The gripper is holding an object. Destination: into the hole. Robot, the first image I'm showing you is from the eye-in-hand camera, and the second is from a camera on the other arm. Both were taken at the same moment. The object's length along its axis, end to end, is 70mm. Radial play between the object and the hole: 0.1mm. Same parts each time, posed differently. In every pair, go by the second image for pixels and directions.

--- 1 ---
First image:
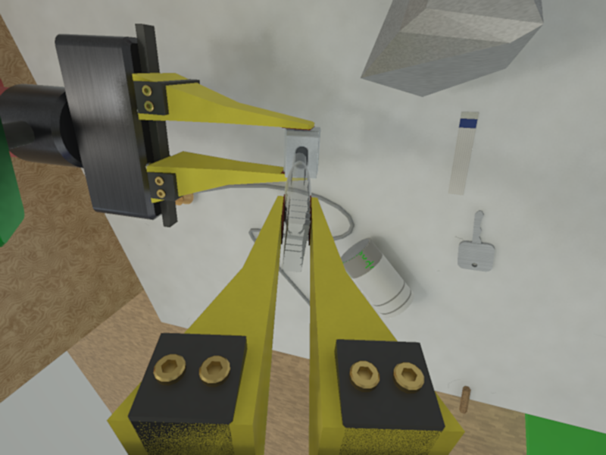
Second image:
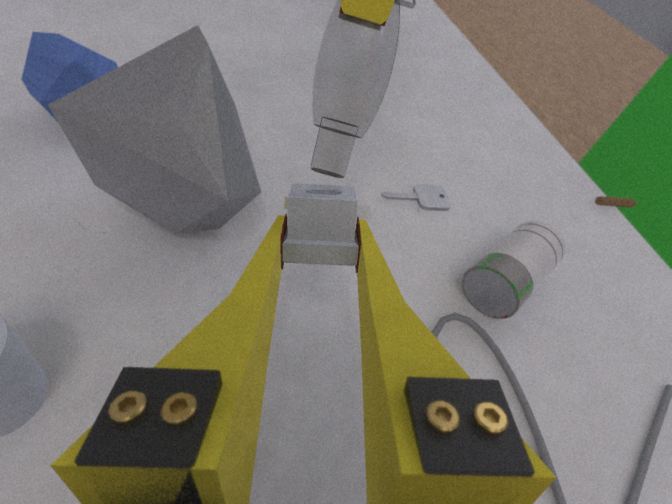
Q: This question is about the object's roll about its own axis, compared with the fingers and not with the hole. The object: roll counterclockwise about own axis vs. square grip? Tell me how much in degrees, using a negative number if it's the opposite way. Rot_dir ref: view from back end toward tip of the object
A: -4.9

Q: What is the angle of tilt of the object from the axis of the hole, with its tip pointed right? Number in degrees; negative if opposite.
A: -11.2

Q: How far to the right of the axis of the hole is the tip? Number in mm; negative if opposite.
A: 1.1

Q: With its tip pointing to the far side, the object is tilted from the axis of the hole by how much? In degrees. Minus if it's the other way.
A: 0.4

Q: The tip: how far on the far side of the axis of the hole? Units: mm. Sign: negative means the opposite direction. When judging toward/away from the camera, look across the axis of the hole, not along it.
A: -1.5

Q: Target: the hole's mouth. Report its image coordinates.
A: (323, 191)

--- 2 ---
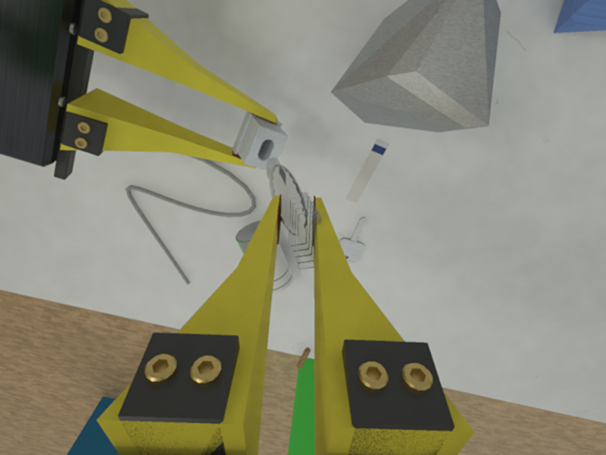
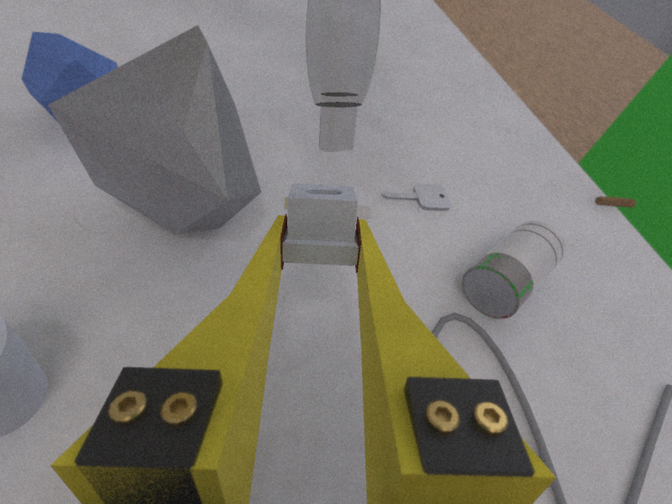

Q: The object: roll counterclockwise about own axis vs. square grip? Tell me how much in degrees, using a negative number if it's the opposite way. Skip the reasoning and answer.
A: 1.1

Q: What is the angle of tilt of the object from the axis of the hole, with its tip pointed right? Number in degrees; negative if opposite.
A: 0.0

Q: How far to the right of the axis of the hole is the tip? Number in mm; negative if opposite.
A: 3.7

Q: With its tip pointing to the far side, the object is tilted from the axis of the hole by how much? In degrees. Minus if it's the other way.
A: 7.1

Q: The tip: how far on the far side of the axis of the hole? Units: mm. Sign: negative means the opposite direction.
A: 0.5

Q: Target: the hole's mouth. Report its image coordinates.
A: (323, 191)

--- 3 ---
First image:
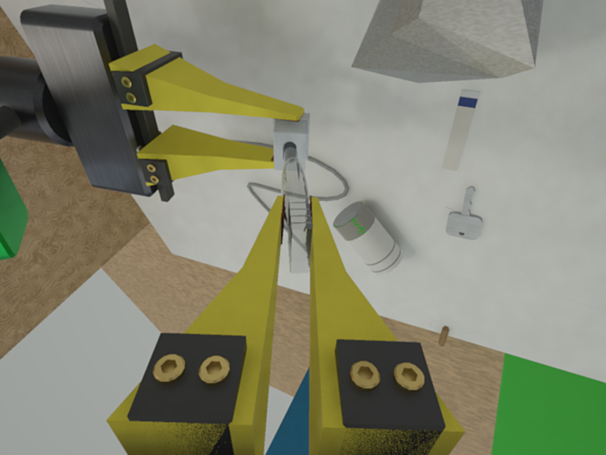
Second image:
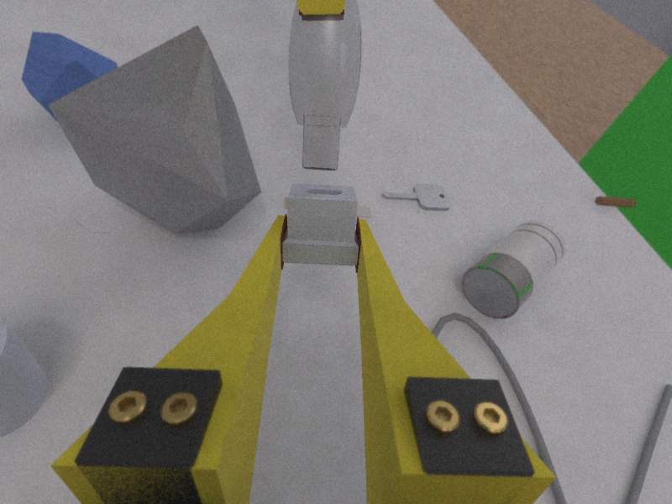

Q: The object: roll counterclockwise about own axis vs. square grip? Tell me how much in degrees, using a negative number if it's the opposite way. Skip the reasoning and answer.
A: 0.0

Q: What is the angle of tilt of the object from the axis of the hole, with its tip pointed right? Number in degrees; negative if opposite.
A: 0.0

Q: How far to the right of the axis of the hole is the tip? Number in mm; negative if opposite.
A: -1.5

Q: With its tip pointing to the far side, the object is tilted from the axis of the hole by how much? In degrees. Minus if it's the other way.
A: -5.5

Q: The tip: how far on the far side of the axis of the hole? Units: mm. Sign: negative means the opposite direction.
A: 0.6

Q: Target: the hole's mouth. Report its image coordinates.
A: (323, 191)

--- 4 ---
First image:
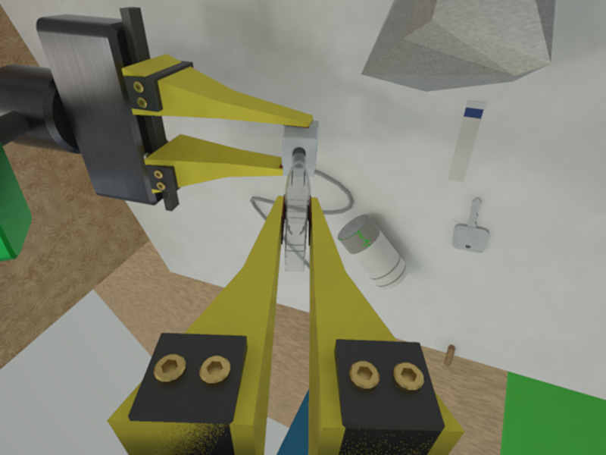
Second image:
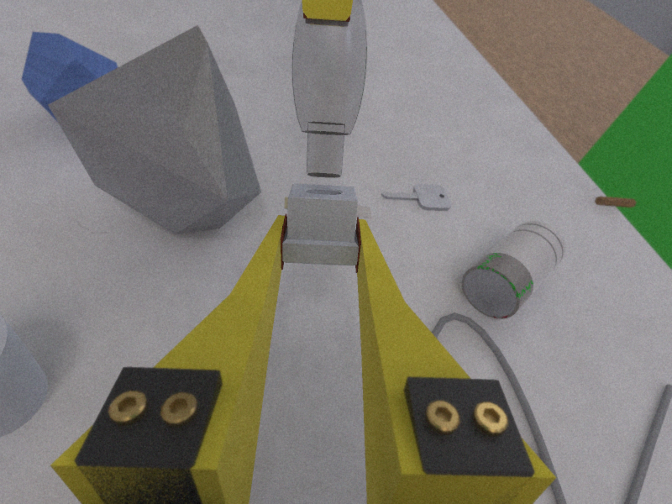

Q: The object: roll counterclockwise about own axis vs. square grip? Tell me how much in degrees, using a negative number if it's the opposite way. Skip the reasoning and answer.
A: 0.0

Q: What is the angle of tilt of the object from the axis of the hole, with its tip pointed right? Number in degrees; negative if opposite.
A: 0.0

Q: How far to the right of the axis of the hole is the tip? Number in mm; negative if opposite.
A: 0.0

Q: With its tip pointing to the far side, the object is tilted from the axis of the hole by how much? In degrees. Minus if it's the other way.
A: 0.0

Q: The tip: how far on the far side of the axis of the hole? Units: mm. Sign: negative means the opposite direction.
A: 0.0

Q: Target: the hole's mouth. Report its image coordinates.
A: (323, 191)

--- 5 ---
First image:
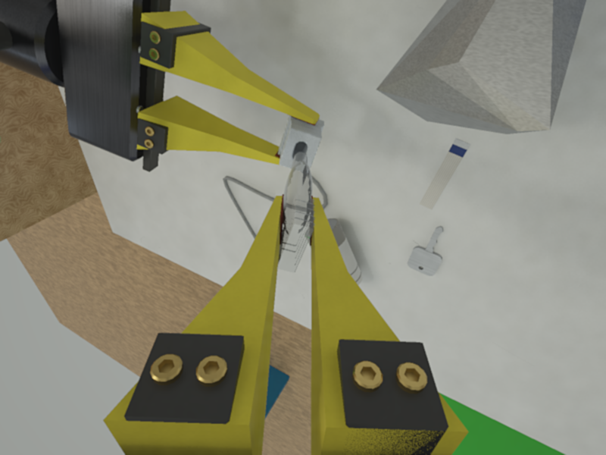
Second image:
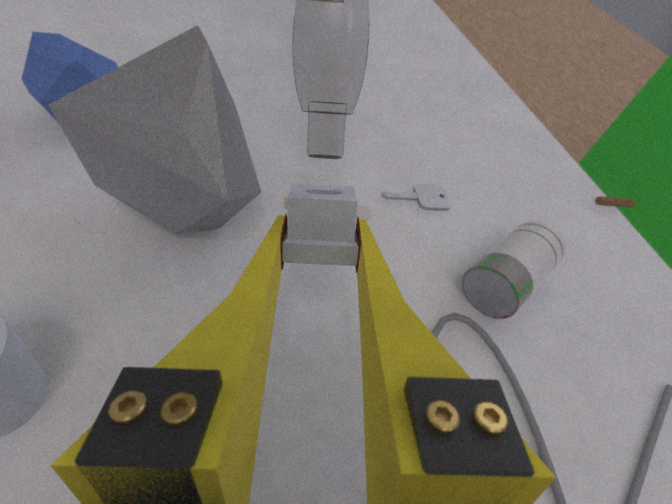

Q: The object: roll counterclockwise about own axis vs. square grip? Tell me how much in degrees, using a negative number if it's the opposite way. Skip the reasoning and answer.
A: -15.4

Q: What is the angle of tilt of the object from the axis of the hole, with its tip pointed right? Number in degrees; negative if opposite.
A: -0.1

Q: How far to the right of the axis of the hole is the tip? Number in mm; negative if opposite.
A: 0.0

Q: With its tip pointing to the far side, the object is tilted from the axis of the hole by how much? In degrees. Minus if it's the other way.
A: 0.2

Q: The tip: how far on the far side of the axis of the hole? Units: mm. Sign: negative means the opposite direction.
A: 0.0

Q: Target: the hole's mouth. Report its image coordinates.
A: (323, 191)

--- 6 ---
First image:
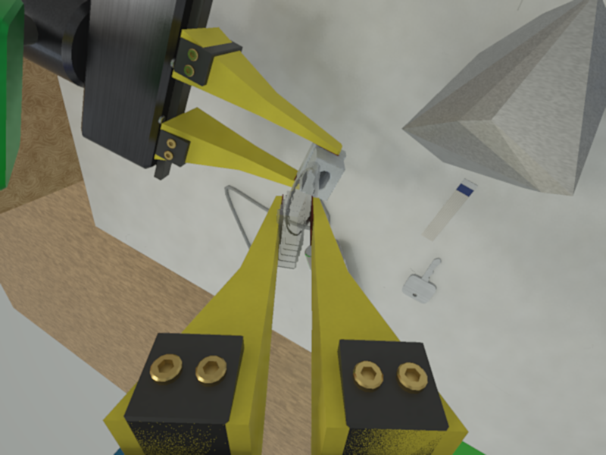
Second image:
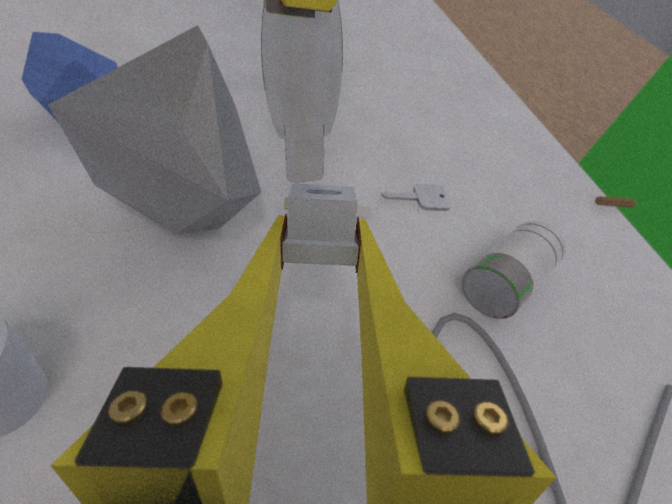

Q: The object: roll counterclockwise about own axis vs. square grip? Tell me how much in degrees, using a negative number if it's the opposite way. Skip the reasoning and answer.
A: -0.5

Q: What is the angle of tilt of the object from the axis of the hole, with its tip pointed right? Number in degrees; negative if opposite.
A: 2.1

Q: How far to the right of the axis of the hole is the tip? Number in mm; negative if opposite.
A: -6.2

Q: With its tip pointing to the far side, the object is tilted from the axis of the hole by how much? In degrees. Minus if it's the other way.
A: 10.8

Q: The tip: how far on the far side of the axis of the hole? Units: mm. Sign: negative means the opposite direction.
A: -8.0

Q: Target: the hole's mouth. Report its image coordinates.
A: (323, 191)
